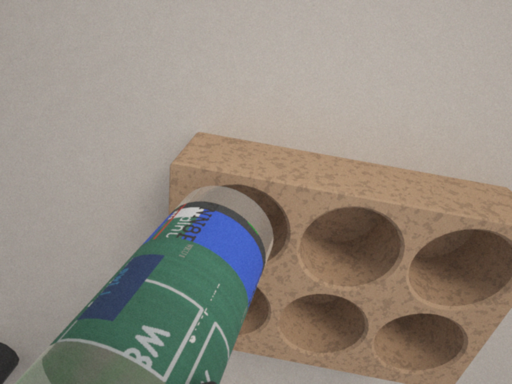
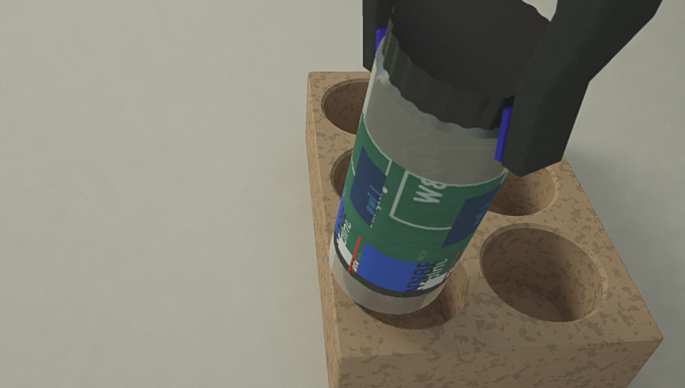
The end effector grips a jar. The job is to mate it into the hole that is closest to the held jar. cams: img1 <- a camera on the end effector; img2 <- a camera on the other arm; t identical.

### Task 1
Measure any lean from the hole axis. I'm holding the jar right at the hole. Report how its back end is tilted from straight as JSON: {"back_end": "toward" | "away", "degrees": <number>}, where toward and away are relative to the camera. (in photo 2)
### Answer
{"back_end": "toward", "degrees": 8}
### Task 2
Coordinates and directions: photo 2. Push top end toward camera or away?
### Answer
away
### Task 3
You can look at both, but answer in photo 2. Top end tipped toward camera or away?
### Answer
toward
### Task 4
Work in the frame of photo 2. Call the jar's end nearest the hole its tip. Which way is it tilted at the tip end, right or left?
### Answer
left
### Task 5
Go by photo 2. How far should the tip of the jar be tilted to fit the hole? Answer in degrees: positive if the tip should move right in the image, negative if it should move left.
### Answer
+6°
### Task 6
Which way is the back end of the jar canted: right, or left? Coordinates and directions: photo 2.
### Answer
It's canted right.
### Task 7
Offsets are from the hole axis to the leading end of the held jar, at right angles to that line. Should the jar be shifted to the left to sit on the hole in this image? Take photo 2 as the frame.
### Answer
No
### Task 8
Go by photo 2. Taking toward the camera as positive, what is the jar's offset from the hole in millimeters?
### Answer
9.1 mm
